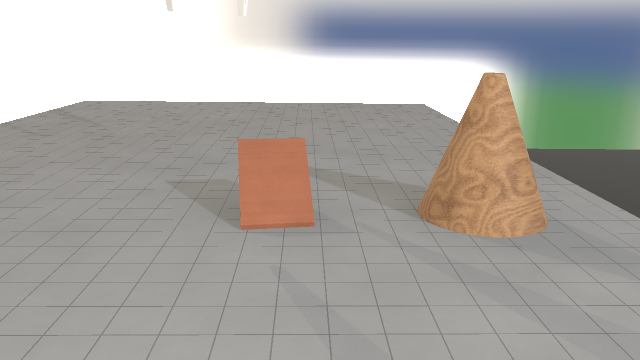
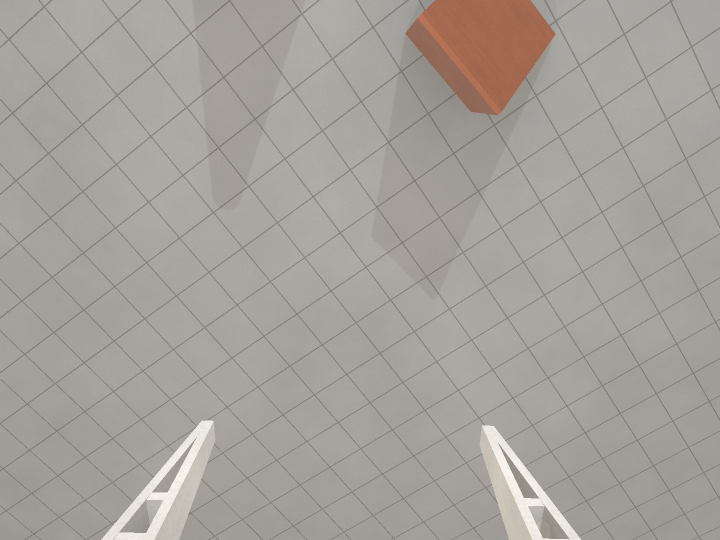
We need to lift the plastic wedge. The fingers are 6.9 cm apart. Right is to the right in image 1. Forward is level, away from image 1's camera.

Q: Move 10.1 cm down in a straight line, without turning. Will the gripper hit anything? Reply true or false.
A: false
